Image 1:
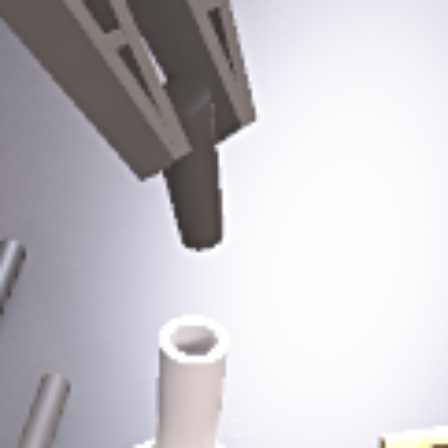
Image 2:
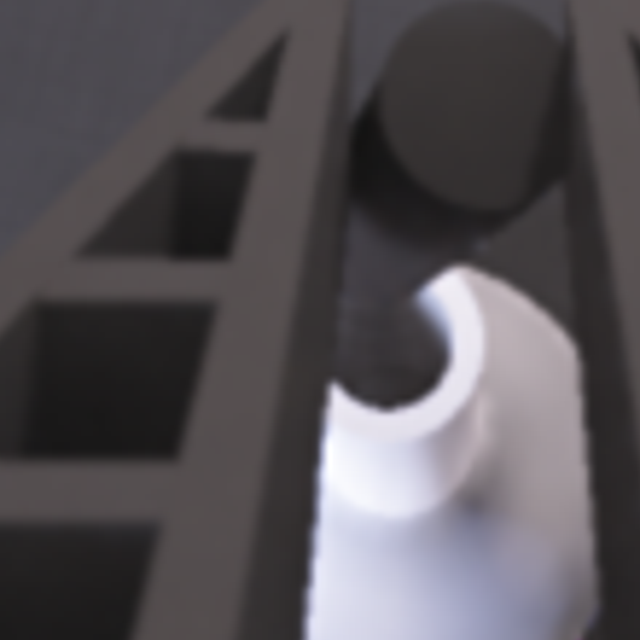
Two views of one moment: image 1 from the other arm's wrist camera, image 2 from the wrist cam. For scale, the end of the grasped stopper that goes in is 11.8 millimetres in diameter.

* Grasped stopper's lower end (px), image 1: (202, 235)
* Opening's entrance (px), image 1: (194, 339)
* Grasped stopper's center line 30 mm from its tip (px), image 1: (183, 124)
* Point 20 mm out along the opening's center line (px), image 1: (199, 275)
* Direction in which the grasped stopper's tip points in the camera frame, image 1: [0.19, 0.59, 0.78]
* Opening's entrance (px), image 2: (388, 340)
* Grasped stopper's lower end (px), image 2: (376, 239)
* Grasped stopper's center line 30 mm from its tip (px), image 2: (461, 131)
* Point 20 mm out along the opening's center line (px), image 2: (381, 279)
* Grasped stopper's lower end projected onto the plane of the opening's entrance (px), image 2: (388, 341)
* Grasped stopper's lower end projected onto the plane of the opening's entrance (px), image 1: (194, 339)
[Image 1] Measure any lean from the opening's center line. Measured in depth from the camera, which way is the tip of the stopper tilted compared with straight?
Away from the camera
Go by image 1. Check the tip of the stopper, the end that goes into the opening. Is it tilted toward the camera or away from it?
Away from it
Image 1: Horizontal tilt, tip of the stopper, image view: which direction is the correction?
Left
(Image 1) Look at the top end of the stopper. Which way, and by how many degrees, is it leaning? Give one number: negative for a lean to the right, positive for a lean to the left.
+11°
